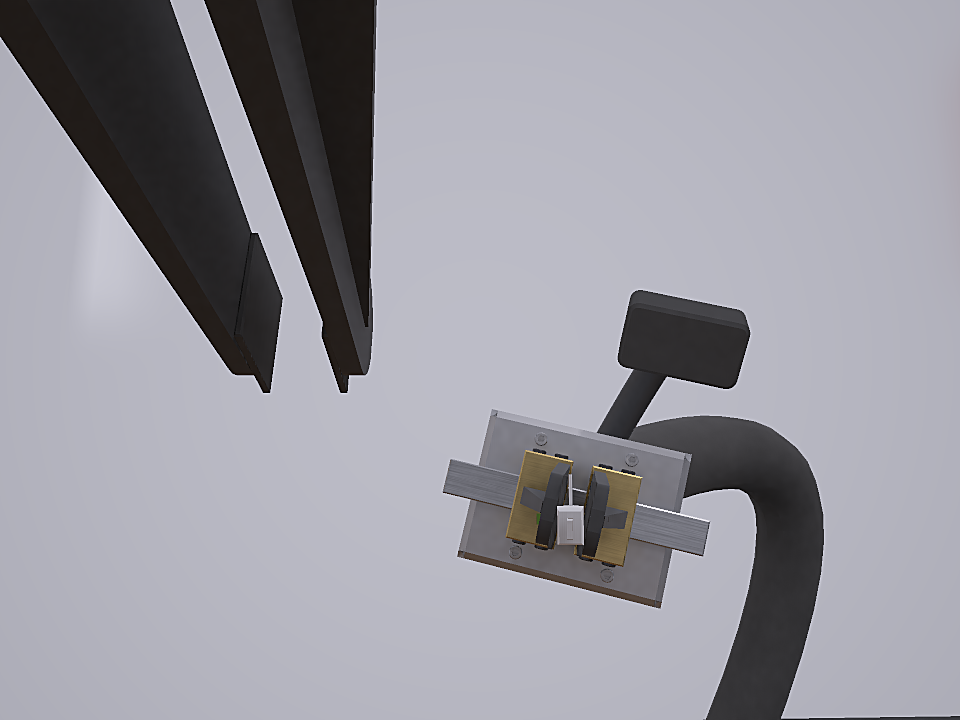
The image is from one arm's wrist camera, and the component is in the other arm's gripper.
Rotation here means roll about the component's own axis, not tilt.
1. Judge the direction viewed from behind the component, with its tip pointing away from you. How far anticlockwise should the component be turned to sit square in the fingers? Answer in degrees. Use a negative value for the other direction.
14
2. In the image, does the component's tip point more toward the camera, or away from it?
toward
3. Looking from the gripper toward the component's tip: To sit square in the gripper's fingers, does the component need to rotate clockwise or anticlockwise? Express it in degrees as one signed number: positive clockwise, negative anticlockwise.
-14
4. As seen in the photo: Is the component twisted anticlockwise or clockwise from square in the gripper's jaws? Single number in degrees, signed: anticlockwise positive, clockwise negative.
14
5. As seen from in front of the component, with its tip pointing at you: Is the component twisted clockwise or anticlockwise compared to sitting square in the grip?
anticlockwise
